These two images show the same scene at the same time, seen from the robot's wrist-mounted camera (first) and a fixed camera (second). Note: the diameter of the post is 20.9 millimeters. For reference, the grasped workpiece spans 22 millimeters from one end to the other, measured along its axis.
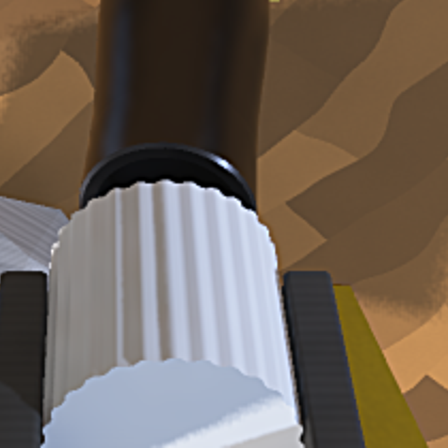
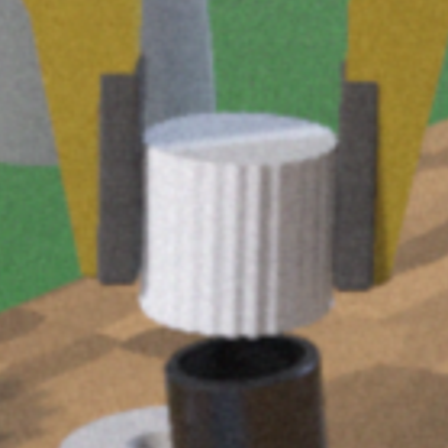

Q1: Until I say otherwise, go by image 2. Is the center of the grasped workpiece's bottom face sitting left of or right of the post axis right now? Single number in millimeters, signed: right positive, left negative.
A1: 0
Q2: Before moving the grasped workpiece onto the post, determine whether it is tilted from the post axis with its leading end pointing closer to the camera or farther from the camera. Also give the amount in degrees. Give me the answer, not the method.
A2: 0°
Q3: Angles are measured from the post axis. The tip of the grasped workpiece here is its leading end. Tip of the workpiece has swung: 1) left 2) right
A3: 1
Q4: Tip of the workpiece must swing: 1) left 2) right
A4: 2
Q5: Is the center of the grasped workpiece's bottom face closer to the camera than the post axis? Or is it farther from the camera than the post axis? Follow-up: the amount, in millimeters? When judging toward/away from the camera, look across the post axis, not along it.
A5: 0 mm
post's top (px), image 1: [167, 213]
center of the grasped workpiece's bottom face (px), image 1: [162, 265]
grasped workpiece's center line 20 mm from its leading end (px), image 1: [171, 426]
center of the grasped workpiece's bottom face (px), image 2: [237, 302]
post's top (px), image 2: [241, 357]
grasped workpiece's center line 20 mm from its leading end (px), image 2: [240, 155]
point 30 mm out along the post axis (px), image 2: [222, 138]
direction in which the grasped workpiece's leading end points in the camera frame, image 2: [-0.05, 0.97, 0.24]
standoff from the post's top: 8 mm
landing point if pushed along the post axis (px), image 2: [242, 357]
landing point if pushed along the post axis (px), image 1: [167, 213]
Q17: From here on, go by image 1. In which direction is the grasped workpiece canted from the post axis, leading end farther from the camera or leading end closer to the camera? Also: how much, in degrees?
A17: farther, 1°
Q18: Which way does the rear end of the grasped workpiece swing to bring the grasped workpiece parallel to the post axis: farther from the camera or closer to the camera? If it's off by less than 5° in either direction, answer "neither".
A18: neither
